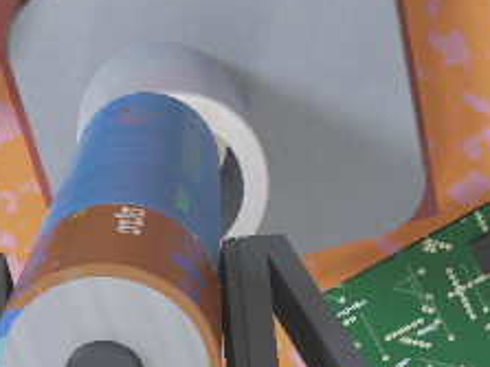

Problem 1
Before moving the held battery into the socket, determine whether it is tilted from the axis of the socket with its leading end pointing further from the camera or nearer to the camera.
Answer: further
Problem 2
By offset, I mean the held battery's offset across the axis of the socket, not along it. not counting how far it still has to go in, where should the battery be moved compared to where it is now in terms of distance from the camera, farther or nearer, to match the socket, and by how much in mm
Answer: farther, 5.1 mm
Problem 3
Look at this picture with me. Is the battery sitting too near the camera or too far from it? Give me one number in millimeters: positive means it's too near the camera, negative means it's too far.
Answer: +5.1 mm
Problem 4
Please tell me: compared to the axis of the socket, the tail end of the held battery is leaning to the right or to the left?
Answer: left
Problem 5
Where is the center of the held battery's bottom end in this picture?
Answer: (147, 164)
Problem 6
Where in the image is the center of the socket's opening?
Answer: (172, 190)
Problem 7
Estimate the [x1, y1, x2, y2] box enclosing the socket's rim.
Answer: [100, 119, 243, 258]
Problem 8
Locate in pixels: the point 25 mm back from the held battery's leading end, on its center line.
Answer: (136, 223)
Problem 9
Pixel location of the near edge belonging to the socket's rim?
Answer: (162, 119)
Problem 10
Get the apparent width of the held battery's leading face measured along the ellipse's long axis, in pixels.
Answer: 144 px
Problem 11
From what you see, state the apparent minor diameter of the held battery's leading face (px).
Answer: 140 px
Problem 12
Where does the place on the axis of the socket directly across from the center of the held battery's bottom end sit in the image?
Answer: (173, 199)
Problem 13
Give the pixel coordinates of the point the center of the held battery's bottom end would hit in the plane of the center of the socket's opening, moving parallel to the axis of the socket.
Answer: (147, 156)
